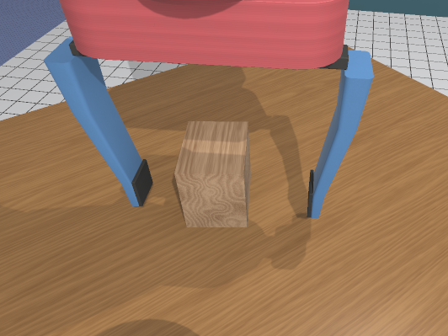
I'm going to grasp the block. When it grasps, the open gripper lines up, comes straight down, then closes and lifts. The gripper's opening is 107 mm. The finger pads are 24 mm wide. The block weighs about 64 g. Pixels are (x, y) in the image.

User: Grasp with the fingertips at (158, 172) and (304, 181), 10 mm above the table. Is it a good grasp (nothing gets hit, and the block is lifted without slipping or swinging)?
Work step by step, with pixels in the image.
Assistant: Way in: clear.
The fingers overlap it by 37 mm from their tips.
Width at the pads: 41 mm
Once gripped, the pads press on it head-on.
Weight: about 64 g
Center of mass: (217, 174), 13 mm horizontally from the middle of where it's gripped
The pads can hold that.
Answer: Yes
